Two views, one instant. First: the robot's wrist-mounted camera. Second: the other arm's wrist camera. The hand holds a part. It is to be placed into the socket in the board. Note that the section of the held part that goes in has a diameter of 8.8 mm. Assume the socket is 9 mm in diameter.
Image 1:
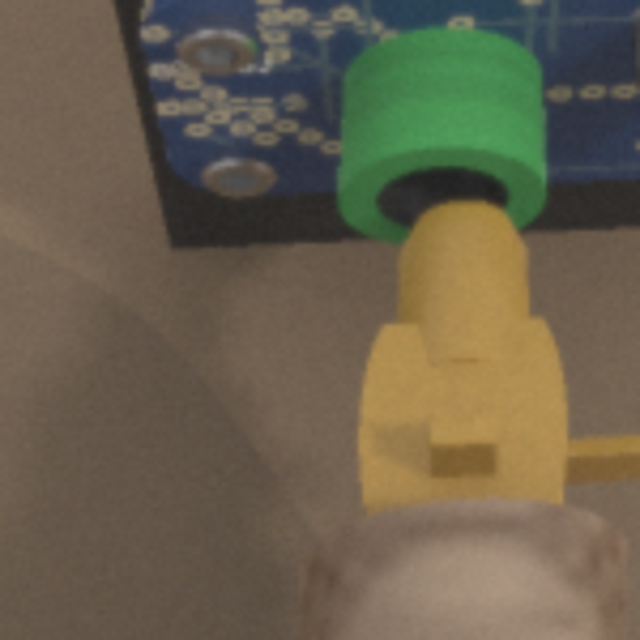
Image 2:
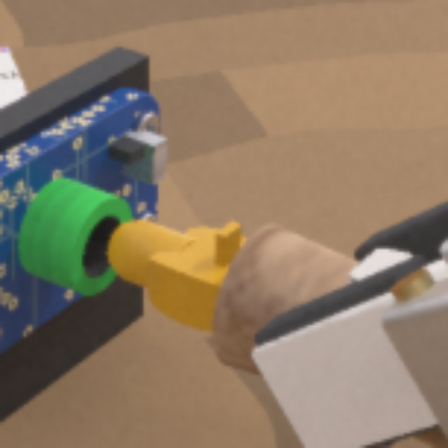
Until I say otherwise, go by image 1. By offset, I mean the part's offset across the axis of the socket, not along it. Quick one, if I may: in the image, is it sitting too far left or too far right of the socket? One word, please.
right
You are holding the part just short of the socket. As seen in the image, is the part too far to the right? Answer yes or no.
Yes
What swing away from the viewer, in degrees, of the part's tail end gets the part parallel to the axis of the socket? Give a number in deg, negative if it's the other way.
0
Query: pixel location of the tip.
[462, 224]
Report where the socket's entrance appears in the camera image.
[443, 199]
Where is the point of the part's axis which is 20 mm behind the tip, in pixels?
[464, 524]
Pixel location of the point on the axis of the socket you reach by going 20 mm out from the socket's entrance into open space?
[442, 492]
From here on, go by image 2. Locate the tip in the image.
[121, 244]
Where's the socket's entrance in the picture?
[102, 246]
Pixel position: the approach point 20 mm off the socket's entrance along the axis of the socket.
[220, 292]
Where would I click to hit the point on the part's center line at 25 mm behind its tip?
[270, 302]
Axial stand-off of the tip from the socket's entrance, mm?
2.2 mm
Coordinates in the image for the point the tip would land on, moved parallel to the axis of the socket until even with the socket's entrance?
[108, 239]
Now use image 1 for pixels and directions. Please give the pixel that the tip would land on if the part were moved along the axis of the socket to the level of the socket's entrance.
[462, 195]
